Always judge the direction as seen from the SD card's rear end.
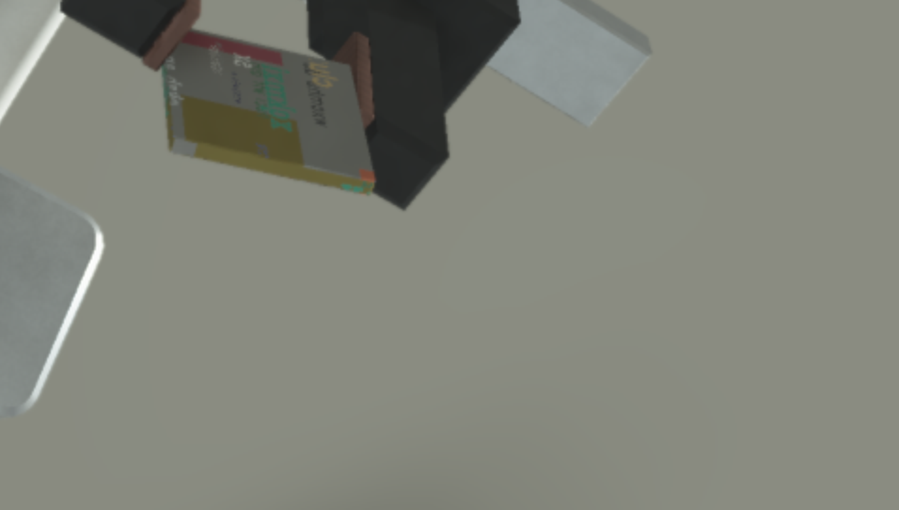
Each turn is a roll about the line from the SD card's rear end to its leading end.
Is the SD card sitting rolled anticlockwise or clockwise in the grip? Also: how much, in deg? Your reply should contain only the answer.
clockwise, 19°
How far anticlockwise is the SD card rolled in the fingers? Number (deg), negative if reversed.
-19
